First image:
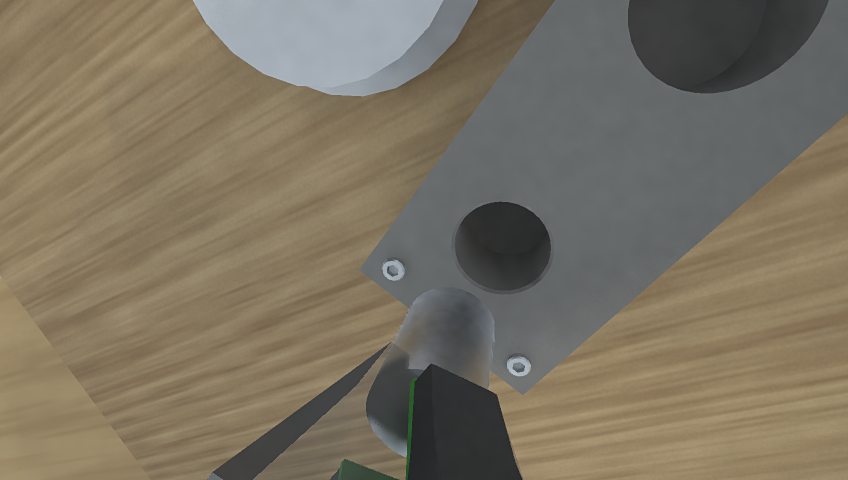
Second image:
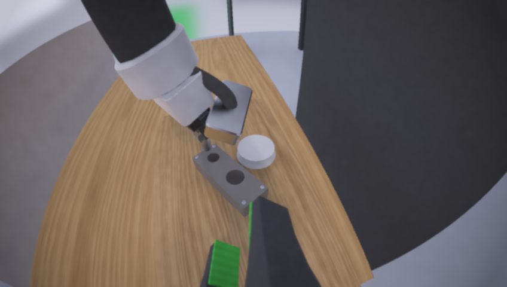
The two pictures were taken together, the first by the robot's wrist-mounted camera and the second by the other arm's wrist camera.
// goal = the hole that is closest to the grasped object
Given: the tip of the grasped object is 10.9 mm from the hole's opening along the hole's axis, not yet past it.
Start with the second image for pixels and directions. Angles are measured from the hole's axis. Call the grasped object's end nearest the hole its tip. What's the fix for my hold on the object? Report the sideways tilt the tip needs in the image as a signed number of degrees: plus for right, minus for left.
-2°

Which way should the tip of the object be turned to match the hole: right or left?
Left

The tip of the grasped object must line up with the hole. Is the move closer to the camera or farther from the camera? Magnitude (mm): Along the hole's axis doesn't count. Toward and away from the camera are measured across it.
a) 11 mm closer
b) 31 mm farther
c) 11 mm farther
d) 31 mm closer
a

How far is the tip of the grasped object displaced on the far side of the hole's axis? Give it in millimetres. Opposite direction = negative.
11

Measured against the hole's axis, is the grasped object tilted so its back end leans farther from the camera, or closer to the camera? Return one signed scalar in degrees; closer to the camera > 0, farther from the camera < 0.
1

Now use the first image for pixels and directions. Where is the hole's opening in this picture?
(501, 248)

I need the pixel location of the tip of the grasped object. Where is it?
(450, 324)

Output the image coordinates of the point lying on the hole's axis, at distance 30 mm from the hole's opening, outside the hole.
(480, 338)

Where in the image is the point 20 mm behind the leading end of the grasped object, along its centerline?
(426, 407)

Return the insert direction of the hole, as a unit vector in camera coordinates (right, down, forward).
[0.24, -0.34, 0.91]

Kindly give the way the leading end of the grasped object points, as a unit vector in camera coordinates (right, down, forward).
[0.22, -0.37, 0.90]

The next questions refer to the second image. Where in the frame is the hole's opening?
(213, 157)

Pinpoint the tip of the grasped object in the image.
(206, 147)

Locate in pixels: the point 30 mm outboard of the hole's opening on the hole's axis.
(209, 142)

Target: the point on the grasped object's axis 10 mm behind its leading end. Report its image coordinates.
(205, 142)

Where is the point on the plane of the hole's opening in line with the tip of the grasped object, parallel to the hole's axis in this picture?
(208, 152)

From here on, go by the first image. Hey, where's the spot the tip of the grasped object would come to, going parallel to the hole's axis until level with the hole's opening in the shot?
(461, 295)
